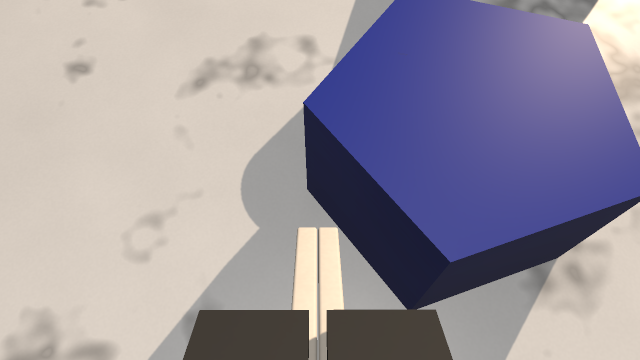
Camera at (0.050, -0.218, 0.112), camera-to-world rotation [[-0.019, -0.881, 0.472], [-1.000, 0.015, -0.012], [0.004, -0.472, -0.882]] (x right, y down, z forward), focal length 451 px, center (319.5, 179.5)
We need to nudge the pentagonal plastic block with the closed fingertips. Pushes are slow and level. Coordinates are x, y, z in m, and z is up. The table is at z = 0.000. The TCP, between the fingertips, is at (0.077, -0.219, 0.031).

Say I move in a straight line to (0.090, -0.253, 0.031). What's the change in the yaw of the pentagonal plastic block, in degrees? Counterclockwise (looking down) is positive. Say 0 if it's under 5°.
24
